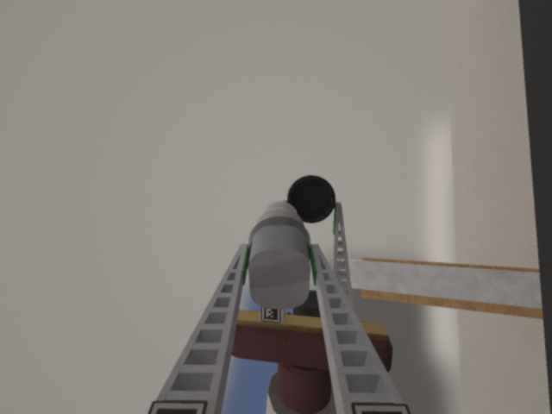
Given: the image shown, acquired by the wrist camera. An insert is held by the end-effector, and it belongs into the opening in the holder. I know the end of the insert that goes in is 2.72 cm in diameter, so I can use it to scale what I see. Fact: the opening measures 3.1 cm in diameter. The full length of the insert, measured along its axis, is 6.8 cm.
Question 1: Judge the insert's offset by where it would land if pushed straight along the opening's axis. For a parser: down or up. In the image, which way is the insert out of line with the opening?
down

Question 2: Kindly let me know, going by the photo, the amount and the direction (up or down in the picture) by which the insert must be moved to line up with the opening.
Up, 12.4 mm

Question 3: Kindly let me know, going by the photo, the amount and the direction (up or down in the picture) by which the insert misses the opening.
Down, 12.4 mm

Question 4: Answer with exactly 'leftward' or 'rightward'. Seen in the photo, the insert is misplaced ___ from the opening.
leftward

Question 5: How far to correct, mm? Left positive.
-22.5 mm

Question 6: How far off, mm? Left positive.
22.5 mm

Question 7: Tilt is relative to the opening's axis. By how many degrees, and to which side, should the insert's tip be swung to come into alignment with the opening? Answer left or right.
7.4 degrees, right

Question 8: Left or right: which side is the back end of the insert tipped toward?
Right

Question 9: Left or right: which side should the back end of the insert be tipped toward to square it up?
Left

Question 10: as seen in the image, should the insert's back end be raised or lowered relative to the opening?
it should be raised.
